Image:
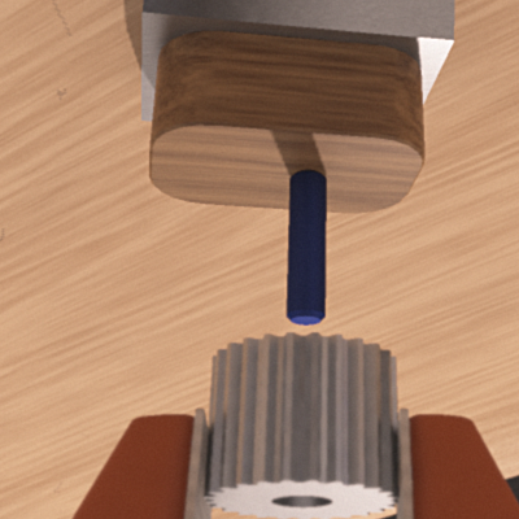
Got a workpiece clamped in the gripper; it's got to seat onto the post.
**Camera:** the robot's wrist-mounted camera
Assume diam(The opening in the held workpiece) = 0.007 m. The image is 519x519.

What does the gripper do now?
Tilt the workpiece's rear end 2 deg to the far side, pivoting on its leading end. Shift the workpiece 43.9 mm to the far side. Then guide it straight on.
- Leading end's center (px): [304, 362]
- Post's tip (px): [305, 320]
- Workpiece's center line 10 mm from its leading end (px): [303, 447]
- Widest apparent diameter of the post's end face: 30 px
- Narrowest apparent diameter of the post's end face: 9 px
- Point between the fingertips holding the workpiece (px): [303, 438]
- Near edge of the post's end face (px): [305, 316]
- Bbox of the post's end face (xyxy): [290, 316, 320, 325]
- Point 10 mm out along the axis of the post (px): [304, 381]
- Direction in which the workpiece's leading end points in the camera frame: [0.00, -0.86, 0.51]
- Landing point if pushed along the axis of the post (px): [307, 216]
